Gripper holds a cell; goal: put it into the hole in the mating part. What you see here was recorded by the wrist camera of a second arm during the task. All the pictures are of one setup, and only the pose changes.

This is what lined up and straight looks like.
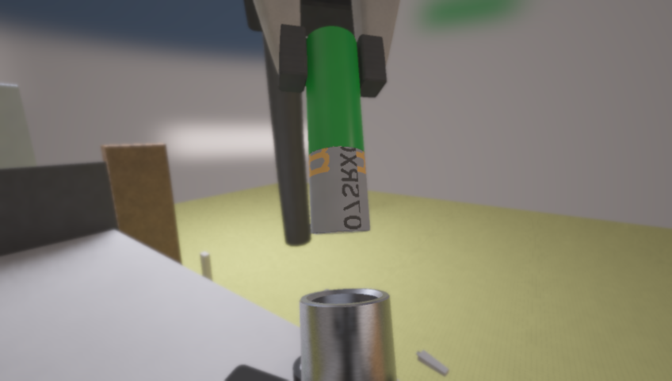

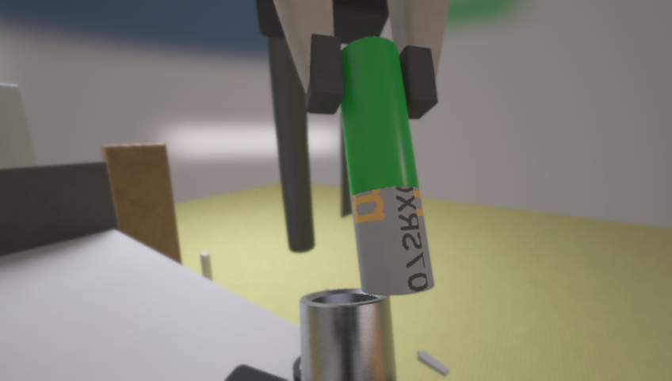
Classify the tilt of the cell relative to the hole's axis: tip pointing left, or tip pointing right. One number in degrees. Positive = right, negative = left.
3
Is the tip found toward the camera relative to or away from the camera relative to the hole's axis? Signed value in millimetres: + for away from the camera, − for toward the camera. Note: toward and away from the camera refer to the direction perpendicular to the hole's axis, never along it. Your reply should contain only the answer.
-10.6
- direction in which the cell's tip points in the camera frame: [0.10, 0.98, -0.17]
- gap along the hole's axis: 3.1 mm

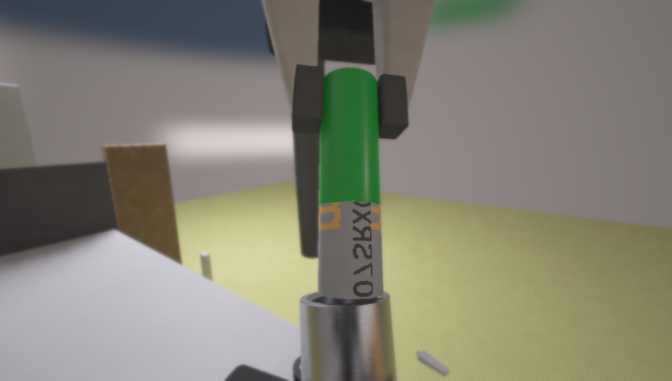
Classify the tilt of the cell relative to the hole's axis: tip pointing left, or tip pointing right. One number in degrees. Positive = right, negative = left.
-3
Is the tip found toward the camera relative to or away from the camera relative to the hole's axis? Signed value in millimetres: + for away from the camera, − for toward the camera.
-4.9
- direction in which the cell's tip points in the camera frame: [0.00, 0.98, -0.21]
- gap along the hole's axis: 1.1 mm

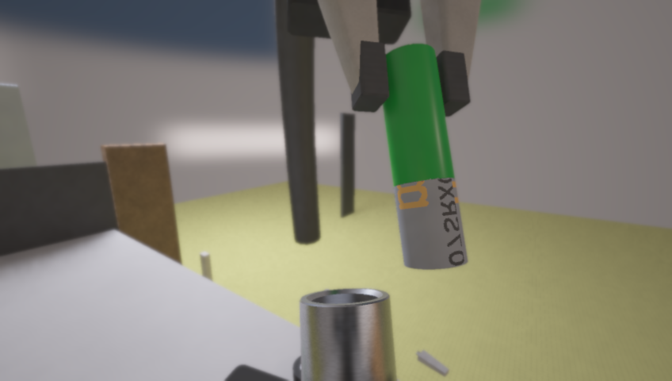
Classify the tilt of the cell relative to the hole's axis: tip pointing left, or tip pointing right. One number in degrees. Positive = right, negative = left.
3
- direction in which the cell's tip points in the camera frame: [0.11, 0.99, -0.10]
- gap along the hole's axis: 7.5 mm

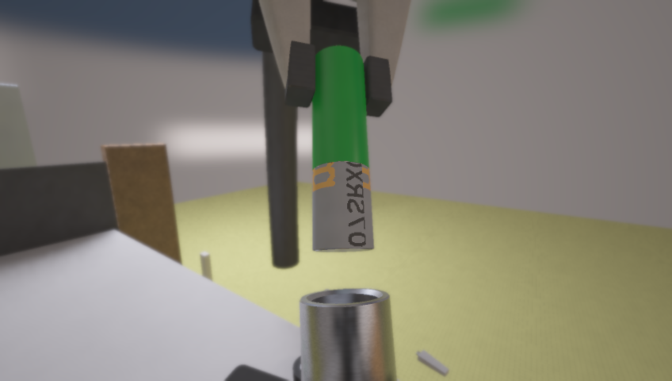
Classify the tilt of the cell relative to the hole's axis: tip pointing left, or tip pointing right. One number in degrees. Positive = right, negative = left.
-2
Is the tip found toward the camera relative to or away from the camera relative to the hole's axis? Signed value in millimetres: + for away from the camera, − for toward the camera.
-2.5
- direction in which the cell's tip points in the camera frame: [0.02, 0.96, -0.26]
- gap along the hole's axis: 12.9 mm

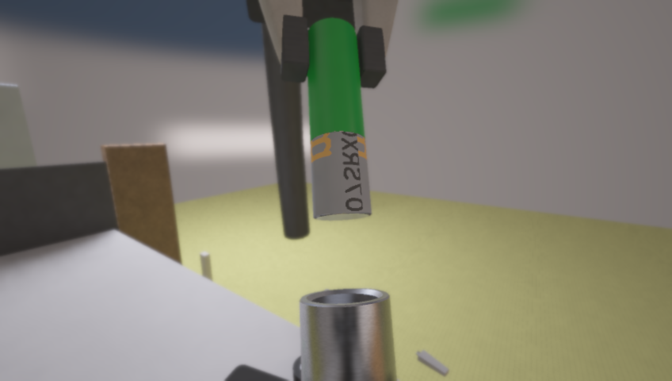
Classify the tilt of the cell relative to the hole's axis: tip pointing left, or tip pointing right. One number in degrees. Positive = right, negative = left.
0
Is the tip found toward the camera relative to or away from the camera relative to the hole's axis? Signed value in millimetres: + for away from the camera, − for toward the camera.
0.2
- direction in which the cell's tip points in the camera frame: [0.06, 0.98, -0.21]
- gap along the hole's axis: 22.9 mm

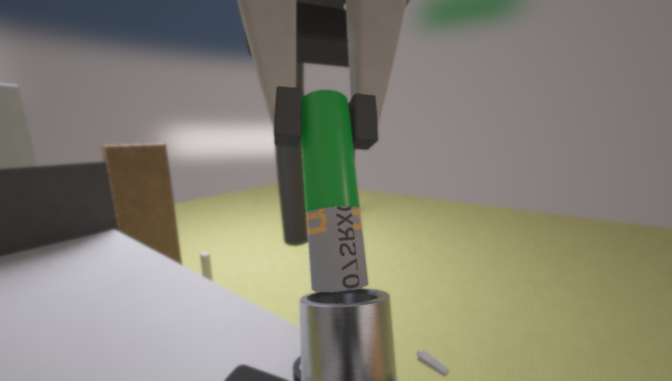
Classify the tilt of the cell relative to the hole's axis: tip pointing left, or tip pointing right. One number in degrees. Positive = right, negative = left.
2
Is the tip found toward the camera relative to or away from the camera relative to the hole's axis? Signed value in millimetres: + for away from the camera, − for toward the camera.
6.1
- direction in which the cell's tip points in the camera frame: [0.09, 0.97, -0.22]
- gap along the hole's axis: 1.2 mm

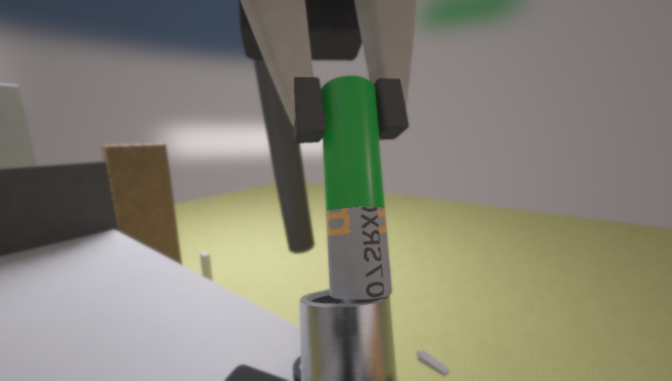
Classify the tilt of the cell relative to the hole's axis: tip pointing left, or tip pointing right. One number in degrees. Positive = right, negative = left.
0
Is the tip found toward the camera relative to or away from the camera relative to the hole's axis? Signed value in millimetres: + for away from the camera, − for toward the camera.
-0.5
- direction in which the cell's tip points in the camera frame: [0.05, 0.98, -0.18]
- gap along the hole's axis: 0.2 mm
